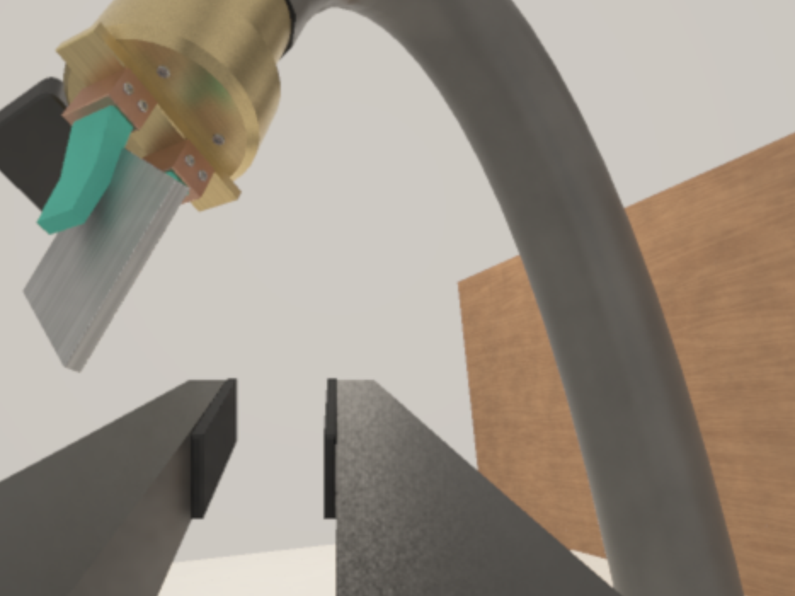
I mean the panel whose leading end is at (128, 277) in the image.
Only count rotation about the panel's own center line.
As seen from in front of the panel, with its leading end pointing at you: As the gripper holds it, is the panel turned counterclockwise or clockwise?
Counterclockwise

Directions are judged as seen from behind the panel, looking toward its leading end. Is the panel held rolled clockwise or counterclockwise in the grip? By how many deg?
17.6° clockwise

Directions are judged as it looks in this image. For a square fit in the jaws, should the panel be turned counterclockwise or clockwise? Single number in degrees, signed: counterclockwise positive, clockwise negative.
-17.6

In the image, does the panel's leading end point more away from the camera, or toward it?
Toward
